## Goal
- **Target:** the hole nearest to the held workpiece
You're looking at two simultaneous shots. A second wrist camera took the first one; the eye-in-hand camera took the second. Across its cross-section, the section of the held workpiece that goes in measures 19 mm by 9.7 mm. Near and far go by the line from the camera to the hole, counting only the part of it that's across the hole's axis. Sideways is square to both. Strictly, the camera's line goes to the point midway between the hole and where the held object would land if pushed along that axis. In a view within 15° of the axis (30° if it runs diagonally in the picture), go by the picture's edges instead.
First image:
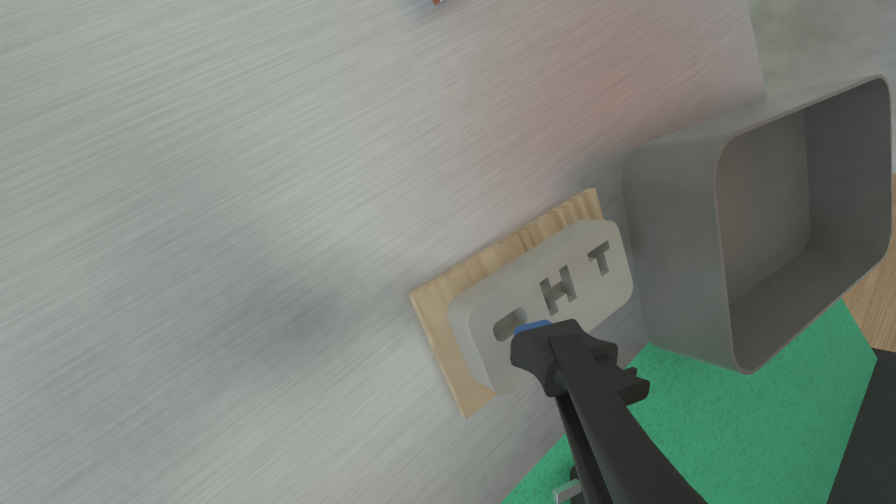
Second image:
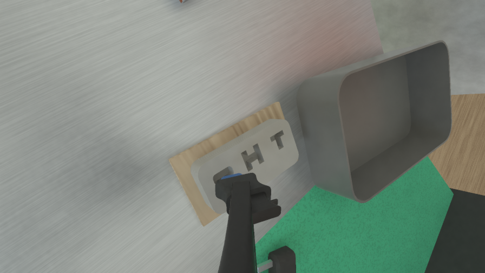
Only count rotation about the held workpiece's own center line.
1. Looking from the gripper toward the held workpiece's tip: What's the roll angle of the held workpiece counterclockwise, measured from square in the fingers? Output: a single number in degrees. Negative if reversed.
-6
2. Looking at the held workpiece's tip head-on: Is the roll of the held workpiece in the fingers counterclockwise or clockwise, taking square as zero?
Counterclockwise
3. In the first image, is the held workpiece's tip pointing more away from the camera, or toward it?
Away
